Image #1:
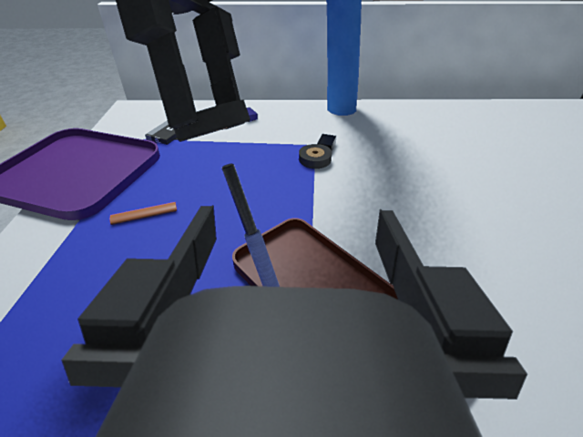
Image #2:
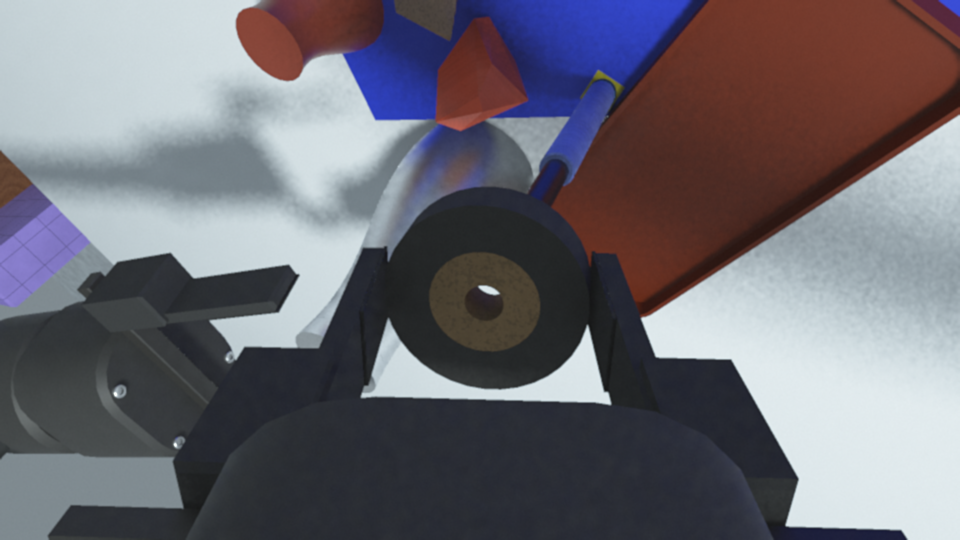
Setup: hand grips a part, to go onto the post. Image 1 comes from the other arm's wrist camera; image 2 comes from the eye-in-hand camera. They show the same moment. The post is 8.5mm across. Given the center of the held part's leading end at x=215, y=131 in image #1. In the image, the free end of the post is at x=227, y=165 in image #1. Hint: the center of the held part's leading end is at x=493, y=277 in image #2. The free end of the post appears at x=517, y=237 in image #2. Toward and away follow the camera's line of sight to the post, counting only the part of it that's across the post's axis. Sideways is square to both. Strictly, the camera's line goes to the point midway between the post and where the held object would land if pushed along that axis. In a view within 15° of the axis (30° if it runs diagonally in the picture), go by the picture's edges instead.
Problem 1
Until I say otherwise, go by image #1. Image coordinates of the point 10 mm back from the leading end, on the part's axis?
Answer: x=209, y=115
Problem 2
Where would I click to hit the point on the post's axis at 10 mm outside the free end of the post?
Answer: x=222, y=150
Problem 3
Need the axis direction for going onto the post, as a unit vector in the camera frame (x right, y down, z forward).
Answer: [0.27, 0.88, 0.40]
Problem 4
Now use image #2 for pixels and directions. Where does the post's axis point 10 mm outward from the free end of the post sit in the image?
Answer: x=506, y=254
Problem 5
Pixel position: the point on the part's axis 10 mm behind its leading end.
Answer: x=486, y=297
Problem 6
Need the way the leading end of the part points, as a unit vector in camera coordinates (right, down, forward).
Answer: [0.18, -0.43, 0.88]
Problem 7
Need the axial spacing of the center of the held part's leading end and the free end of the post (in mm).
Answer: 22.1 mm
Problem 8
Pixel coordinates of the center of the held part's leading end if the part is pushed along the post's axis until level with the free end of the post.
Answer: x=517, y=237
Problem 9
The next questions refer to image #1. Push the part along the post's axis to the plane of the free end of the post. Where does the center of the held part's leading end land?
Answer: x=227, y=165
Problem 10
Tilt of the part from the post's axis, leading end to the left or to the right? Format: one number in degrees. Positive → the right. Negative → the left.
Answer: -1
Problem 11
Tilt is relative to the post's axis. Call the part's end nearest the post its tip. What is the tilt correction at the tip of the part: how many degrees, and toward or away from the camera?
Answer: 8° away from the camera
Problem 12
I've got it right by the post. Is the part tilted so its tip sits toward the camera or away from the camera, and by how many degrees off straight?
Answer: Tip toward the camera, 8°
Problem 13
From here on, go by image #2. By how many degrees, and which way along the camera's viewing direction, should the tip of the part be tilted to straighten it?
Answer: 6° toward the camera
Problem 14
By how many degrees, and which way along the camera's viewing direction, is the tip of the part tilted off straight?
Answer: 6° away from the camera
